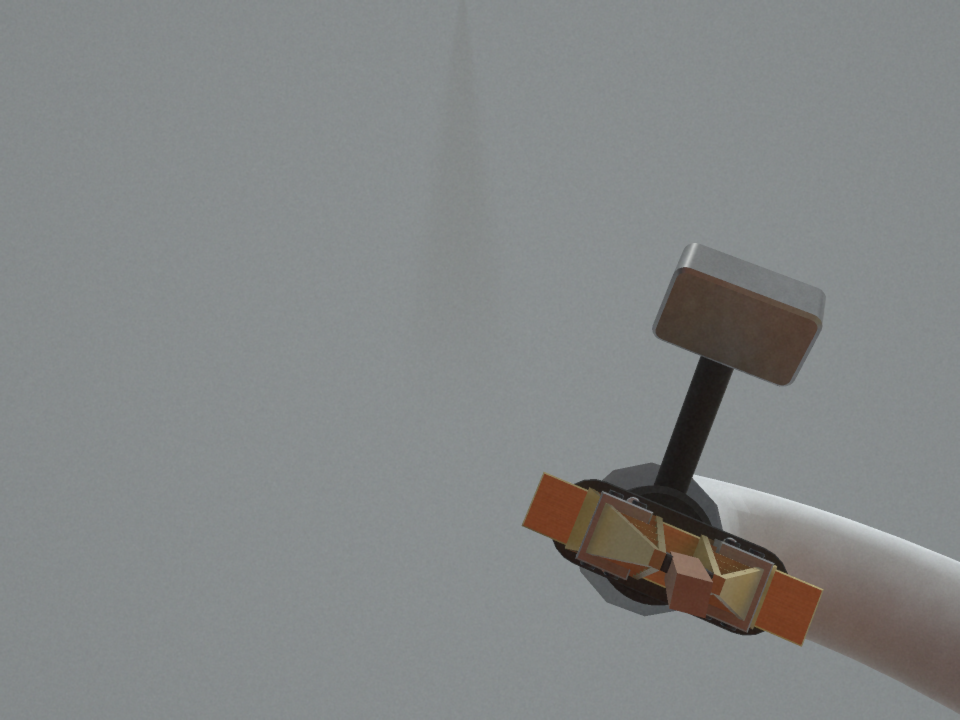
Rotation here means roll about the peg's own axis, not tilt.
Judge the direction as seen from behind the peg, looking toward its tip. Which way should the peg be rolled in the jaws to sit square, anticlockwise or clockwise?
Anticlockwise
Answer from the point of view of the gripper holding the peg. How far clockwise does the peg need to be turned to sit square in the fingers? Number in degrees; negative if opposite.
-9
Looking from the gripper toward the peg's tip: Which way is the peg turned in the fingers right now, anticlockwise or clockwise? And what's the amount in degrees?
Clockwise, 9°
